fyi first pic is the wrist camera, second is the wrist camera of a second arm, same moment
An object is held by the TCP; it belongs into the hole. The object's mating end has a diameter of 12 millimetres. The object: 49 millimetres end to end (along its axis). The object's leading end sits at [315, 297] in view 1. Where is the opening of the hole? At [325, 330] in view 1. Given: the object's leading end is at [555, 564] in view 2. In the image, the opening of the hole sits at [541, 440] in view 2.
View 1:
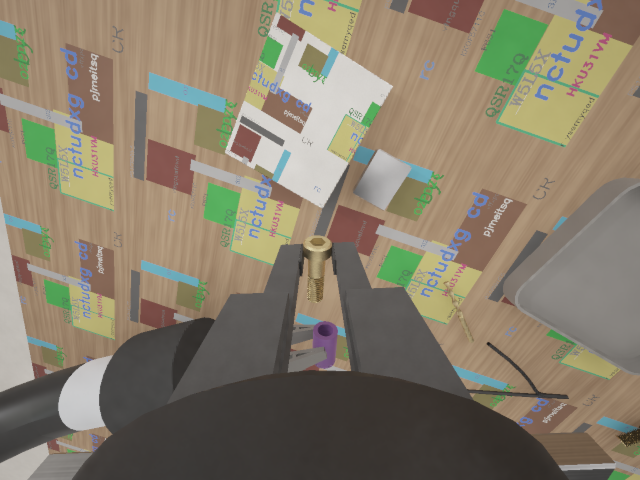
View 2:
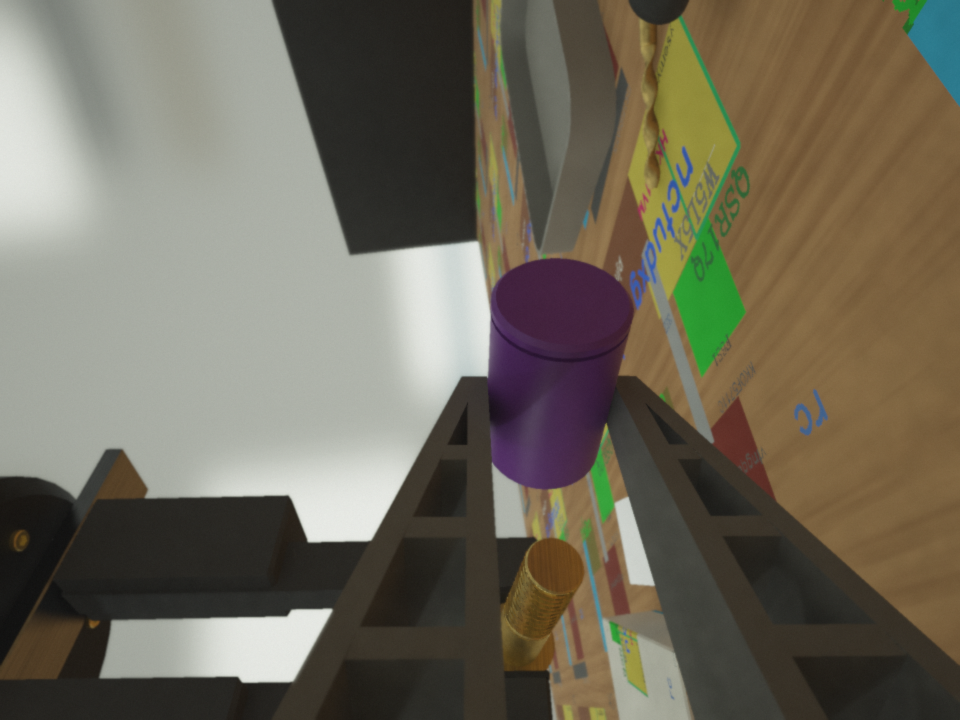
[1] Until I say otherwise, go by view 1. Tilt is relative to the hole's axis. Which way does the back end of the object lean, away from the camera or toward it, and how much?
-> Toward the camera, 7 degrees.
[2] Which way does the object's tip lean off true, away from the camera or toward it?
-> Away
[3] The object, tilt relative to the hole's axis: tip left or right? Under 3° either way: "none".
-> none
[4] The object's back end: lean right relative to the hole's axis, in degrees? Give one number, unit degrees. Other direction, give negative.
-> 1
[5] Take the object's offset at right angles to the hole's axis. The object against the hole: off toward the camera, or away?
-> away
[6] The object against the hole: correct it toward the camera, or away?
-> toward the camera
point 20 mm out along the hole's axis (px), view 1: [326, 309]
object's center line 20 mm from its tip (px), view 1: [316, 277]
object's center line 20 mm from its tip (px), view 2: [533, 606]
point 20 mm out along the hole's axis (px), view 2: [532, 503]
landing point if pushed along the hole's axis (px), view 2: [572, 485]
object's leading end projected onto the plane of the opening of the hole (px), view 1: [314, 325]
